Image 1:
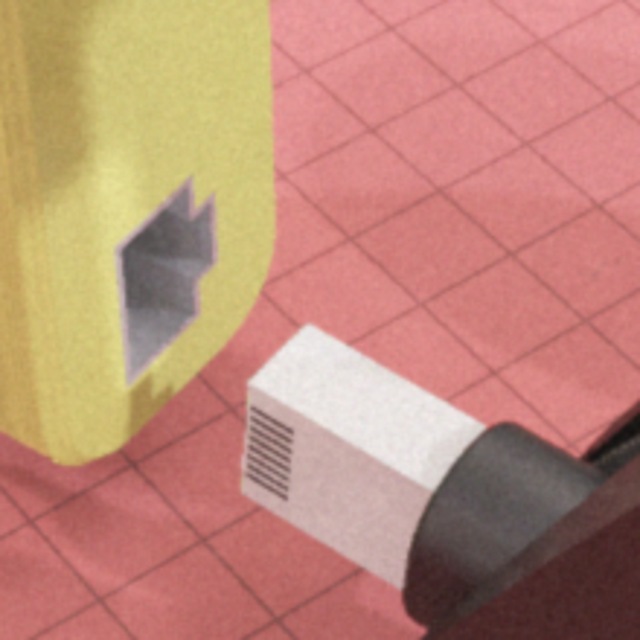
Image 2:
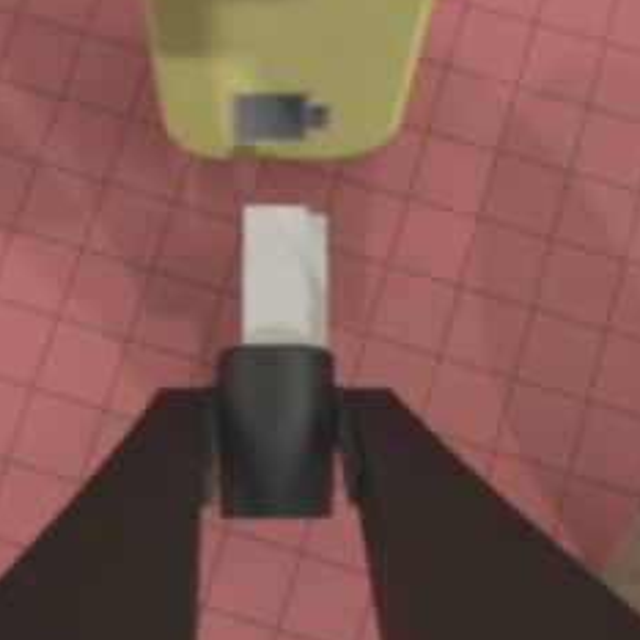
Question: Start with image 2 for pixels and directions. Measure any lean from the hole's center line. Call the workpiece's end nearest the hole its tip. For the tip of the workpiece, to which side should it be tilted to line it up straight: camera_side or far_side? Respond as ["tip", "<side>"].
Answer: ["tip", "far_side"]

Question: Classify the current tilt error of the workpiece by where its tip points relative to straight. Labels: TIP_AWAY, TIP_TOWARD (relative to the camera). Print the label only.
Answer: TIP_TOWARD

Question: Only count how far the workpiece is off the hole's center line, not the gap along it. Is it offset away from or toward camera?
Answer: Away

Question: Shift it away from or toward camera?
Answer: Toward

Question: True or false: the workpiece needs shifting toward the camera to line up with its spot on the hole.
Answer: True
